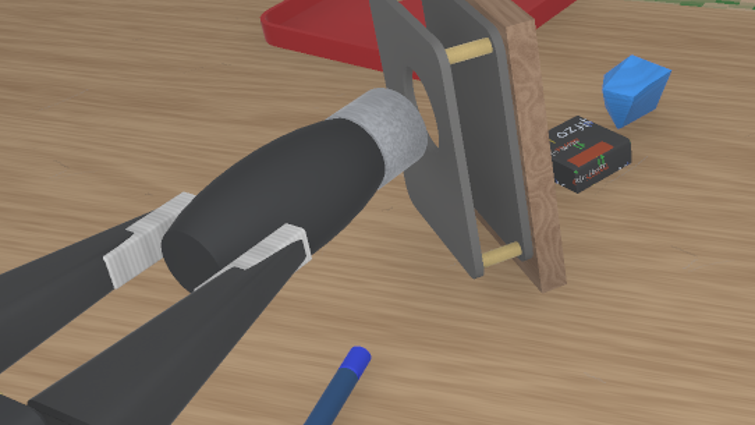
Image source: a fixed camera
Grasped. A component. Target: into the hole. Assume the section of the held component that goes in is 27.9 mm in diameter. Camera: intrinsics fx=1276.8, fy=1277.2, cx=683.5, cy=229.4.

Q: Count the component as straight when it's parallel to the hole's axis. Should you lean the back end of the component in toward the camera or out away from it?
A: away
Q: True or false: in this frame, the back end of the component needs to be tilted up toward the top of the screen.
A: True
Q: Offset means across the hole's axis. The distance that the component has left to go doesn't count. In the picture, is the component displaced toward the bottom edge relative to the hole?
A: Yes
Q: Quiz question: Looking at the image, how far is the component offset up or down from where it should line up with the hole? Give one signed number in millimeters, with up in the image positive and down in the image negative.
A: -1.9 mm
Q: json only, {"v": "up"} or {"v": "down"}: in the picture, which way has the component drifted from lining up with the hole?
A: {"v": "down"}
